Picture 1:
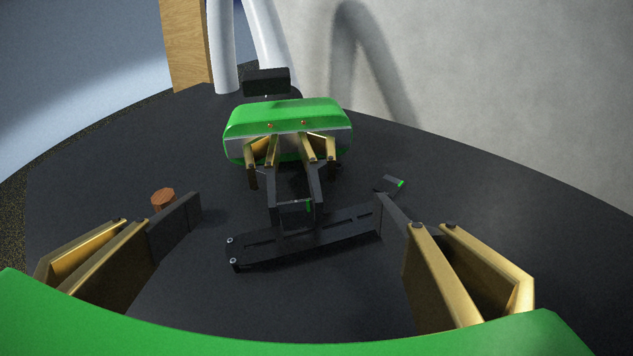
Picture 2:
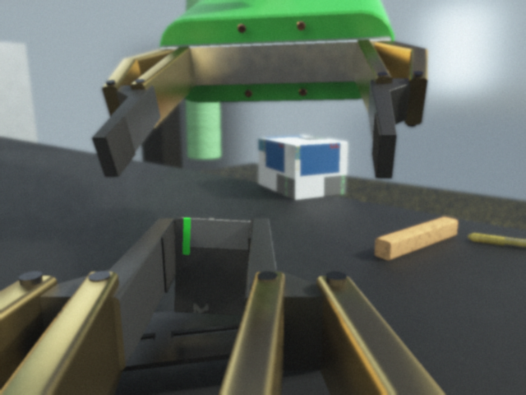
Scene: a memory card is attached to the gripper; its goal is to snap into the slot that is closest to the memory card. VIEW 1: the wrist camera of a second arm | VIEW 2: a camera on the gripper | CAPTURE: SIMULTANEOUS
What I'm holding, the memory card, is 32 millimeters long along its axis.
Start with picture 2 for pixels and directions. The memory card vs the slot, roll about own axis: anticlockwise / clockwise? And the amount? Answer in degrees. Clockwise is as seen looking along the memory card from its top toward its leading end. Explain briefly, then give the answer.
Across its leading end, its midline runs from (174,311) to (245,314)
Matched to the slot, that would run from (173,313) to (245,311)
So it's rolled about 11° clockwise
Answer: clockwise, 11 degrees

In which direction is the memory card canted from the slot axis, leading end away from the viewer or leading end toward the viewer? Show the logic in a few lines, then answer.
If it were straight, the memory card would be seen about 62° from end-on
It's seen about 69° from end-on
Its top leans 69 - 62 = 7° away from the viewer, so its leading end points toward the viewer
Answer: toward

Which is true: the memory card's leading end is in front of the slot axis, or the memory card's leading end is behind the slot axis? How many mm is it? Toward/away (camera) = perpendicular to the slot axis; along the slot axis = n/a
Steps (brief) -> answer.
Picture 2: leading end at (210,312), slot at (210,330)
Picture 1: leading end at (299,228), slot at (300,233)
Let g be the gap along the axis, d the offset away from picture 2's camera, and s the offset to the right in picture 2
s ≈ 0.1 mm
In picture 2 it looks 5.6 mm out along the axis: 0.87 g + 0.5 d = 5.6
In picture 1 it looks 4.2 mm out along the axis: 0.66 g - 0.74 d - 0.14 s = 4.2
Solving: g = 6.4 mm, d = 0.0 mm
Answer: 0.0 mm
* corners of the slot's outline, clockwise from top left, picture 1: (284,236), (314,228), (315,231), (285,239)
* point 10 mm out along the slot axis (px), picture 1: (299,225)
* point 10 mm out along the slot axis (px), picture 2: (209,303)
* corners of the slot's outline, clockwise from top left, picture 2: (173,331), (246,323), (247,328), (173,336)
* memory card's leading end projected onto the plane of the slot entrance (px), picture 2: (210,330)
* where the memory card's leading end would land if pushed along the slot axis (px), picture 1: (300,234)
